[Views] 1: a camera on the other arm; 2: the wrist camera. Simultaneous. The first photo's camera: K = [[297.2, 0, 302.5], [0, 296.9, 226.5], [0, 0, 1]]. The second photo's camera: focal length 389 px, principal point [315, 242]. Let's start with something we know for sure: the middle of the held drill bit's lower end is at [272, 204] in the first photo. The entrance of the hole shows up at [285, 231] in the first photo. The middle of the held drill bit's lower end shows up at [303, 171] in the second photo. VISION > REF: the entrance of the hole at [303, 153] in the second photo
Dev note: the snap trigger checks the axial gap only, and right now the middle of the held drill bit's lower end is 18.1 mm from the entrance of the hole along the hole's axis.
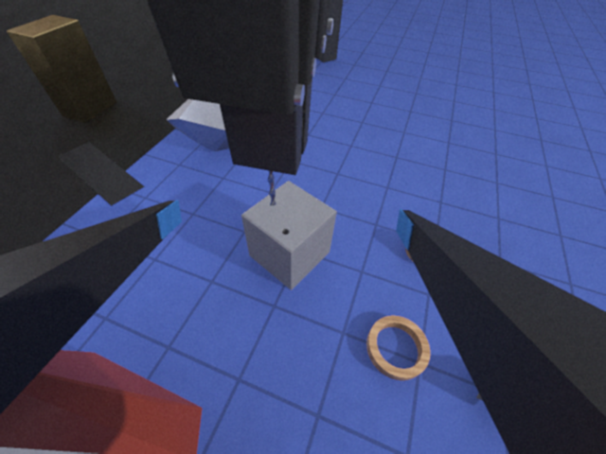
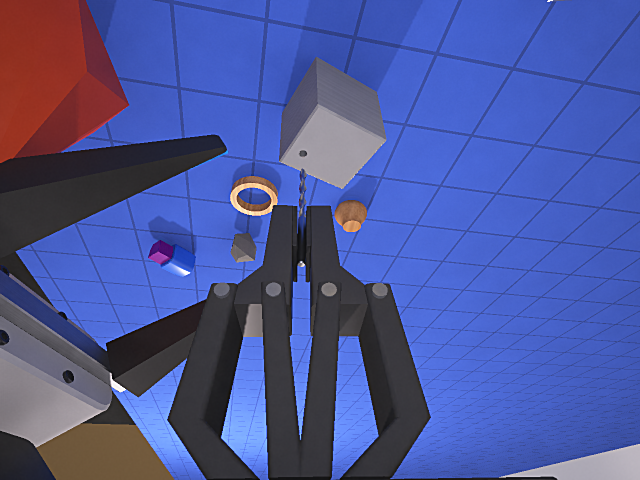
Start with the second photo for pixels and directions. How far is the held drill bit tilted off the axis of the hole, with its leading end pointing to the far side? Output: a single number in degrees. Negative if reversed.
0.0
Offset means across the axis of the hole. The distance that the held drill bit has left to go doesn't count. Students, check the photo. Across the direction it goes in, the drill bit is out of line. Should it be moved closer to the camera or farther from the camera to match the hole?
Farther
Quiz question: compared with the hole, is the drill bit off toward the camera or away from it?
Toward it
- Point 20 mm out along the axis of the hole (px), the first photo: [284, 204]
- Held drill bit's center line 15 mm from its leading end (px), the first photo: [271, 180]
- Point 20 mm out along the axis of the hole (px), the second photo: [302, 184]
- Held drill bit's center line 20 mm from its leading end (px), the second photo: [302, 205]
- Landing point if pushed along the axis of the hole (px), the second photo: [303, 143]
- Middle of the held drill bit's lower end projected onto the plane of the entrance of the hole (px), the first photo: [274, 229]
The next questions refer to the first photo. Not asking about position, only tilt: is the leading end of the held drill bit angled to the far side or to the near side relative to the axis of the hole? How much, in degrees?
Far side, 0.7 deg
